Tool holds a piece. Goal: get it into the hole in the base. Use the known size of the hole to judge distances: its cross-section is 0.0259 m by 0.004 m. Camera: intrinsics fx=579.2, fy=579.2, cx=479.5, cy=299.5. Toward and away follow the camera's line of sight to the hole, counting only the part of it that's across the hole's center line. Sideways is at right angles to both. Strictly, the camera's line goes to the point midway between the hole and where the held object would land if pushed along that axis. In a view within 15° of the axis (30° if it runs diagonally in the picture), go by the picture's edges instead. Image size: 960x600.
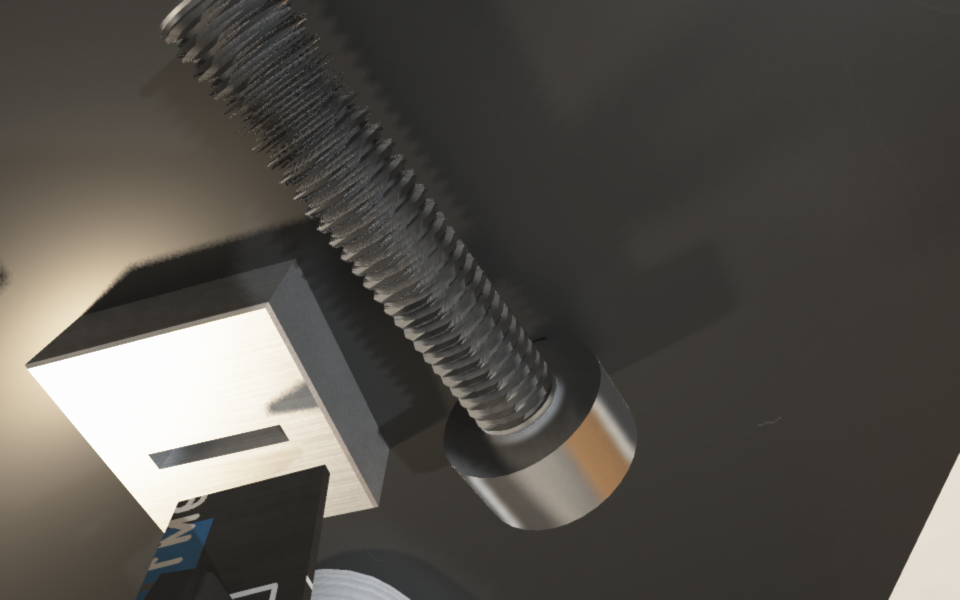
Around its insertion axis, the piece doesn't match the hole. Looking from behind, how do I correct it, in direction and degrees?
Counter-clockwise by 3°
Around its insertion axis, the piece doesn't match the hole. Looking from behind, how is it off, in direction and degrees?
Clockwise by 3°
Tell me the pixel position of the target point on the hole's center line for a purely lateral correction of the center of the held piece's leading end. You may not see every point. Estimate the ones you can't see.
(190, 498)
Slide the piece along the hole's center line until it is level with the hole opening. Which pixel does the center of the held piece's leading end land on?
(276, 436)
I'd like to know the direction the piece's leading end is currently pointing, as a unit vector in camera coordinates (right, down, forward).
[-0.11, -0.48, 0.87]
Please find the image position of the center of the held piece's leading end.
(254, 486)
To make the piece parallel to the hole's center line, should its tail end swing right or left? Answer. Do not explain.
left
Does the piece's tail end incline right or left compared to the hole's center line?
right
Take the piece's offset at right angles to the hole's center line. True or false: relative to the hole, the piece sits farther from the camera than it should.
False
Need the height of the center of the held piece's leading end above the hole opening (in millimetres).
11.3 mm
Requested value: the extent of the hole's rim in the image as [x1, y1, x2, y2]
[147, 424, 289, 469]
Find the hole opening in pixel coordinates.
(218, 447)
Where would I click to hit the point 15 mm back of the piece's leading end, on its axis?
(229, 570)
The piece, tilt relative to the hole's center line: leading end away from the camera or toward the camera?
away
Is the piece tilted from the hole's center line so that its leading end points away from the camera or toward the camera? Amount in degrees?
away, 4°
